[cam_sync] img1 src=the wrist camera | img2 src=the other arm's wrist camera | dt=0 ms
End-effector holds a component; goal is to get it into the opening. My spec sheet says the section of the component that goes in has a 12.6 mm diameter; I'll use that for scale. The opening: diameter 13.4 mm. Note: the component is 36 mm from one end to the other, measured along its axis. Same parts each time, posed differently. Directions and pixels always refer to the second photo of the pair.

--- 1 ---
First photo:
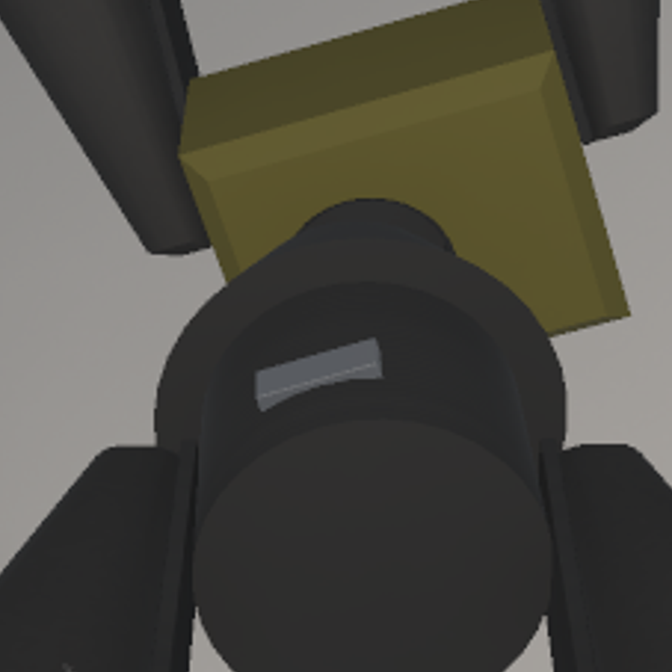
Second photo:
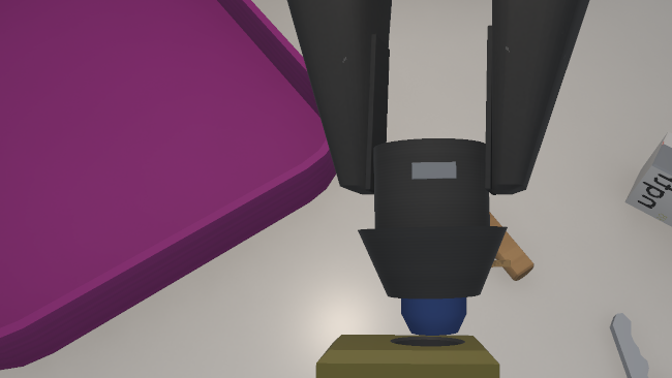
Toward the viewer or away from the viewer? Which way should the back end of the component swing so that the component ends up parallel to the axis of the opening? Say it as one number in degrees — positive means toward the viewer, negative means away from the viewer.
-1
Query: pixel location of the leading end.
(434, 332)

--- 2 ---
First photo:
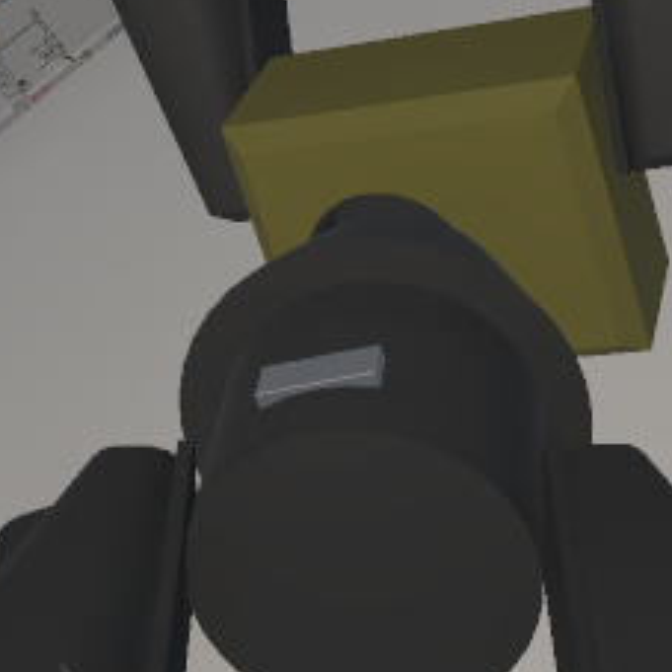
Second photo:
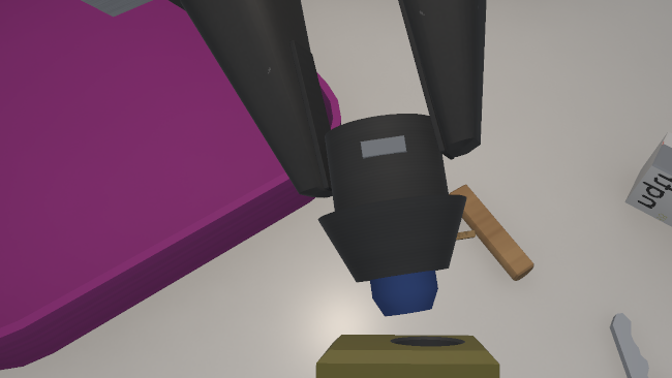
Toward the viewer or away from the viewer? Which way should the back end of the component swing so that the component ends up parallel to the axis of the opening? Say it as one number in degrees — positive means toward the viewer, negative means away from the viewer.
+2
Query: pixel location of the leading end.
(408, 312)

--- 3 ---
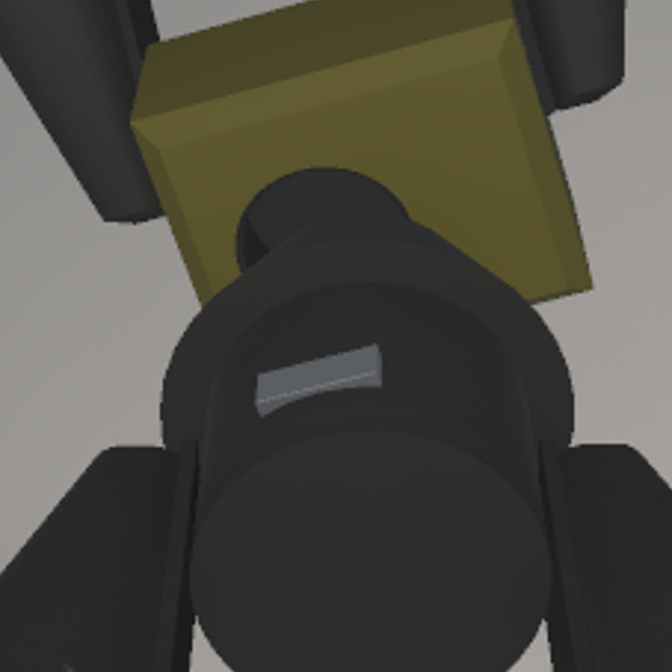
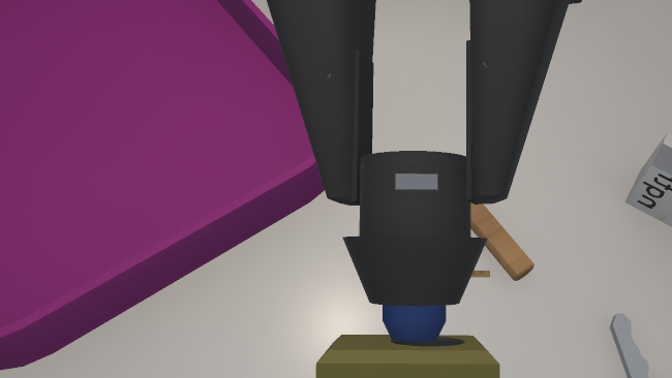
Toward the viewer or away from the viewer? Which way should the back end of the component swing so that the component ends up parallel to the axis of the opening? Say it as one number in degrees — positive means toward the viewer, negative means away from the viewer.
0
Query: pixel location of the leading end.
(414, 338)
